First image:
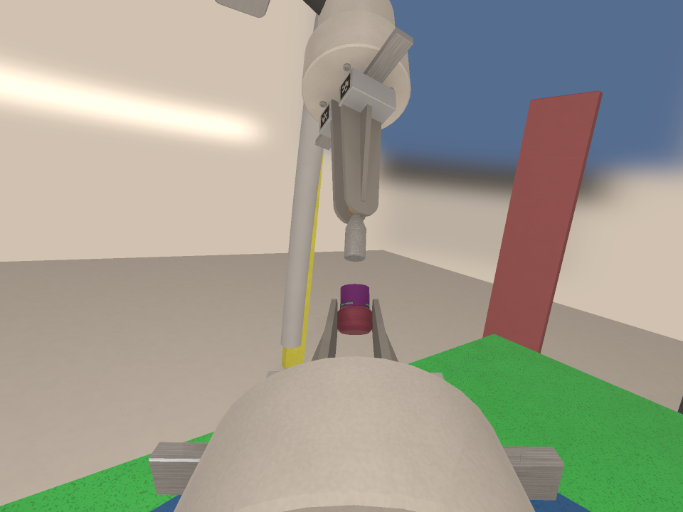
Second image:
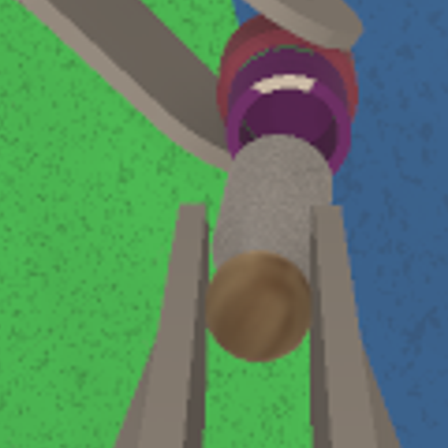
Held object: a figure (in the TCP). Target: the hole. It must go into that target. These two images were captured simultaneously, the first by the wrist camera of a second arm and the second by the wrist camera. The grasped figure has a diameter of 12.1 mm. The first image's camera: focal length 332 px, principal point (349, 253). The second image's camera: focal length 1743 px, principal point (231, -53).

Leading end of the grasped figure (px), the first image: (354, 258)
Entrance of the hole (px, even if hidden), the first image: (354, 288)
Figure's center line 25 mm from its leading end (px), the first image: (356, 218)
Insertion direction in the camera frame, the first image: [-0.01, 0.92, -0.39]
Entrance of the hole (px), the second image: (288, 134)
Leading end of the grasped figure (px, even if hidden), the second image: (280, 182)
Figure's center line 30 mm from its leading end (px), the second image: (259, 302)
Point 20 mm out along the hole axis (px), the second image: (290, 201)
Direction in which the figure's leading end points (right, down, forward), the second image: [0.10, -0.27, 0.96]
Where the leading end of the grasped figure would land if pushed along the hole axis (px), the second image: (279, 127)
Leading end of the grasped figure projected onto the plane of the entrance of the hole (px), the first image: (354, 287)
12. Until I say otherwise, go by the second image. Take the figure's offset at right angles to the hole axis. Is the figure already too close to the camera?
Yes
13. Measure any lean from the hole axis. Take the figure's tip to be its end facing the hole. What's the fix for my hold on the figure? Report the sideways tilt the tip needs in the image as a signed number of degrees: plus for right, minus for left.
-4°
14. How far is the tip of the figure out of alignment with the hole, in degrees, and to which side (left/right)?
4 degrees, right
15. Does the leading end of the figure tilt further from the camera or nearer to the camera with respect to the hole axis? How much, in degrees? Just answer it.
0°
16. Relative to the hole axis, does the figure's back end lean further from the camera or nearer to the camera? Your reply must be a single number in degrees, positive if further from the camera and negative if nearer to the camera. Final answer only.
0
